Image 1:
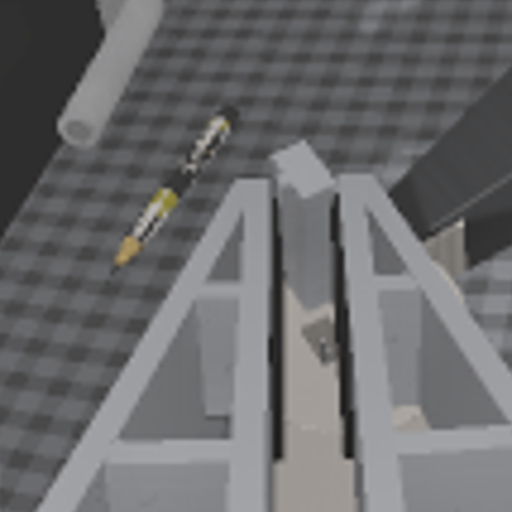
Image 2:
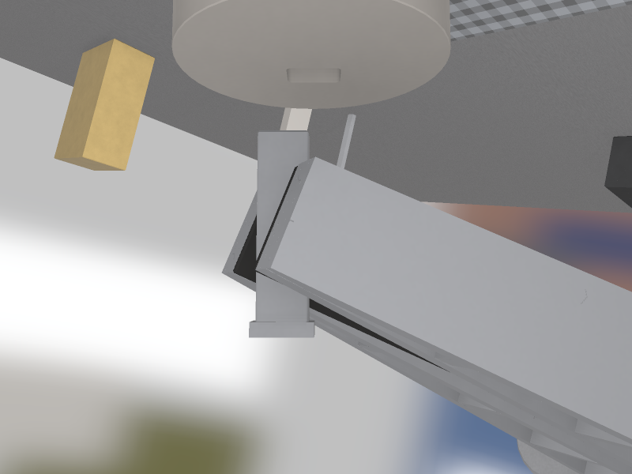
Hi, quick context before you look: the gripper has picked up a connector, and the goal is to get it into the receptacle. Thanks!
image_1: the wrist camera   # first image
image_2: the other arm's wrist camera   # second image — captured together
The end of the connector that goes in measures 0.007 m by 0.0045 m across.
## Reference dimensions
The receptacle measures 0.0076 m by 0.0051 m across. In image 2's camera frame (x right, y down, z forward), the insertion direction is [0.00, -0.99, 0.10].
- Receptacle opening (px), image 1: x=325, y=340
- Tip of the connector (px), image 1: x=308, y=290
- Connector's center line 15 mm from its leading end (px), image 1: x=306, y=229
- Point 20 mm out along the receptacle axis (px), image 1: x=324, y=263
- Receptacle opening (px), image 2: x=313, y=75
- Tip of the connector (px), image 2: x=284, y=134
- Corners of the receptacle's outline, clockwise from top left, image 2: x=286, y=68, x=341, y=68, x=339, y=82, x=288, y=82
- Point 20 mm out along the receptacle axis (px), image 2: x=313, y=215
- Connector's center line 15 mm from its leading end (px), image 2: x=283, y=240
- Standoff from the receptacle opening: 0.008 m
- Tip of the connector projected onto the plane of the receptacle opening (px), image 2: x=284, y=76
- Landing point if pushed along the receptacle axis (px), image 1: x=309, y=321
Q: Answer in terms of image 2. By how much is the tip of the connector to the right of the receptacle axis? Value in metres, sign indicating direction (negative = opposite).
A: -0.004
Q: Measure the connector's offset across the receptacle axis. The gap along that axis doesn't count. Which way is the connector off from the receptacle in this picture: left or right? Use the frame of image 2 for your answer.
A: left
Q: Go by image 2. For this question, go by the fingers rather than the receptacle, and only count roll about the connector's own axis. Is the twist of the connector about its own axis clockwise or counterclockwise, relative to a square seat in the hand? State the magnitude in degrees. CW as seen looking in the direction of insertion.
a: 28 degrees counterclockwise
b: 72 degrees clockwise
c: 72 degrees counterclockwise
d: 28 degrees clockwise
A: a
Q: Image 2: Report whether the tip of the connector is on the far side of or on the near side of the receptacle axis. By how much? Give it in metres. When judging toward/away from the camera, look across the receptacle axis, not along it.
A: 0.001 m to the far side
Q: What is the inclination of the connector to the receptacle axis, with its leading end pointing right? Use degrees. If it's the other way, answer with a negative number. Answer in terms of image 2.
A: 0
